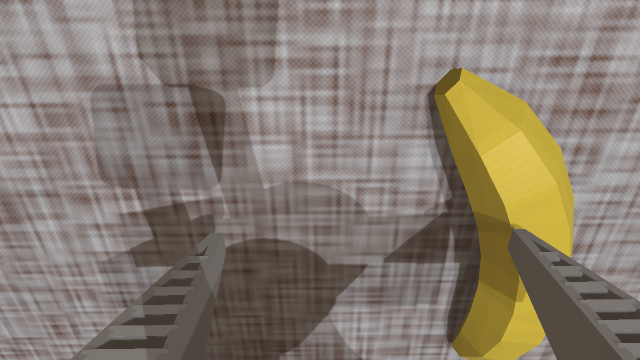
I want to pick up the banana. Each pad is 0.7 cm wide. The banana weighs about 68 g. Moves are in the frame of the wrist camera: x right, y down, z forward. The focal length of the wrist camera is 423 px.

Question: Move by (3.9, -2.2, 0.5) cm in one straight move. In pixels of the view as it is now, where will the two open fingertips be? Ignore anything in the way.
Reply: (352, 170) and (626, 167)

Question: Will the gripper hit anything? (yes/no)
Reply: yes

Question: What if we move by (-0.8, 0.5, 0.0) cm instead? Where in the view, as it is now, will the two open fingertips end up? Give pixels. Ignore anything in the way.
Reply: (197, 260) and (482, 256)

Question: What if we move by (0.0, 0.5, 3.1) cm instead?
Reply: (242, 242) and (473, 239)
